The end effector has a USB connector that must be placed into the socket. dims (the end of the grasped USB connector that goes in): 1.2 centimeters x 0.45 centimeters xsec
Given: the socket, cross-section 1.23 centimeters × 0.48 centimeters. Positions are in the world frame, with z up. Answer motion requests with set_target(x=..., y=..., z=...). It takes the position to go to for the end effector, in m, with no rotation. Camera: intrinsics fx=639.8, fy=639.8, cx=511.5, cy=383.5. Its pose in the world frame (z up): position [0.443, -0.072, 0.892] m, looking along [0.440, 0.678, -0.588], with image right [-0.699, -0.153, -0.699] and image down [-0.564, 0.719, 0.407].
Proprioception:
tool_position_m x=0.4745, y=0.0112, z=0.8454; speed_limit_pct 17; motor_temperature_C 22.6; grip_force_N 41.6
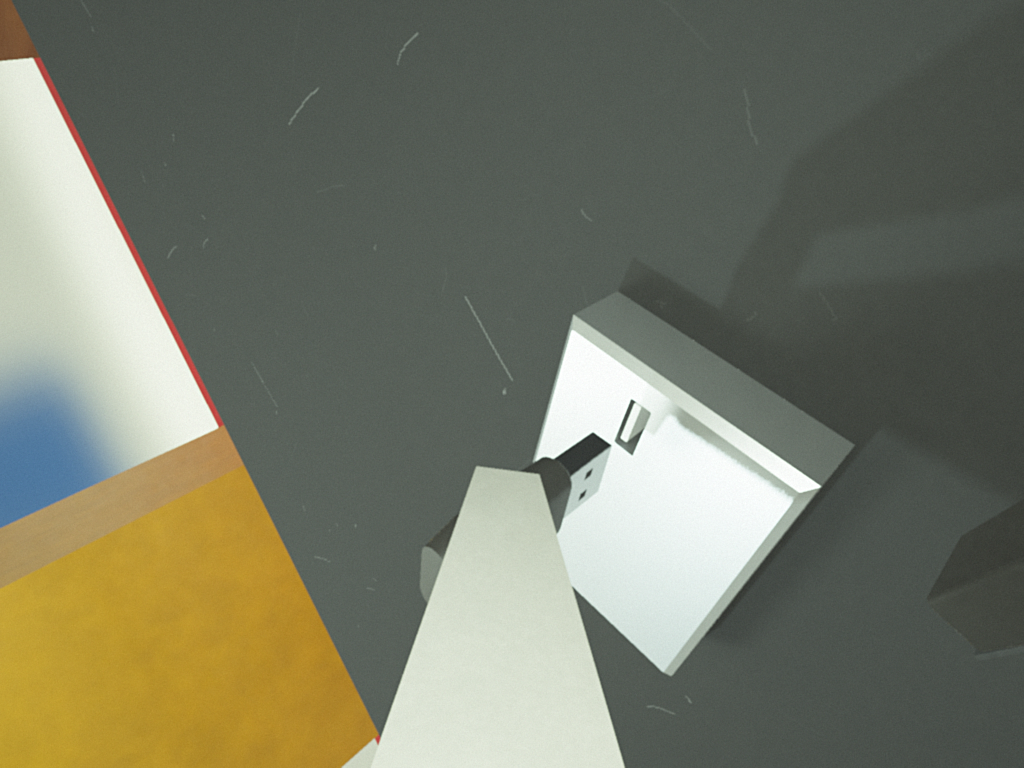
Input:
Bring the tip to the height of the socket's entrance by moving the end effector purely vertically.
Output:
set_target(x=0.4745, y=0.0112, z=0.8334)
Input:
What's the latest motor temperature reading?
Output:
22.6 C
